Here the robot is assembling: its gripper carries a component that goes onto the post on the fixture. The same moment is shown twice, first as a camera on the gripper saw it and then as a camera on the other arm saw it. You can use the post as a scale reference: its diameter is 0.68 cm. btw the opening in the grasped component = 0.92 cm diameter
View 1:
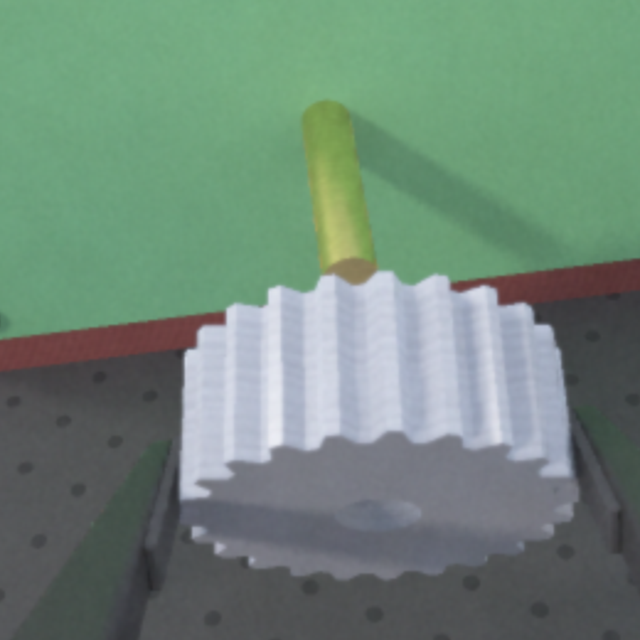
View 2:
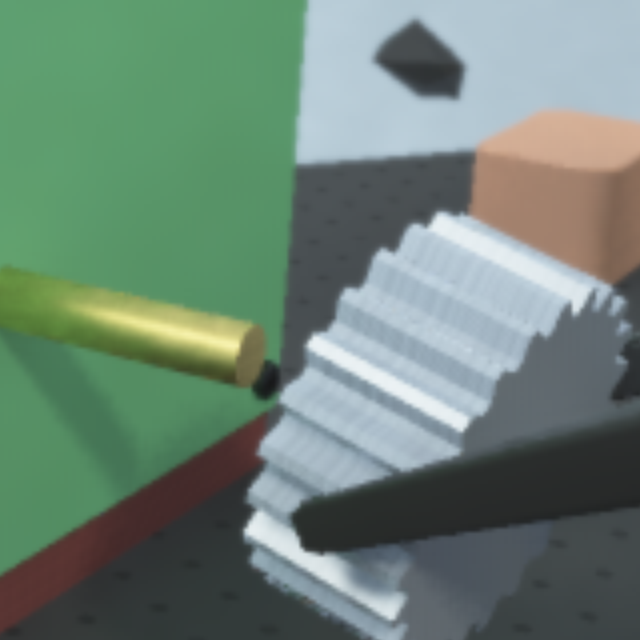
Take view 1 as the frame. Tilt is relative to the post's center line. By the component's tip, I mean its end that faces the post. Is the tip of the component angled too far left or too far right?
Too far right

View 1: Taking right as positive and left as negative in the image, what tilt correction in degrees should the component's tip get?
-5.7°

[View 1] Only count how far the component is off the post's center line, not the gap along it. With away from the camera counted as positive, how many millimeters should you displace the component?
-1.9 mm

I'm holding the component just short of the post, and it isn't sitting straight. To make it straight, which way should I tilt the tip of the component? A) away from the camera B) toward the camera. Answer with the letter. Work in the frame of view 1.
A

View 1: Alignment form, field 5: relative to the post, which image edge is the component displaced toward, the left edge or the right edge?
Right edge

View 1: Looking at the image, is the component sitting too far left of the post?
No
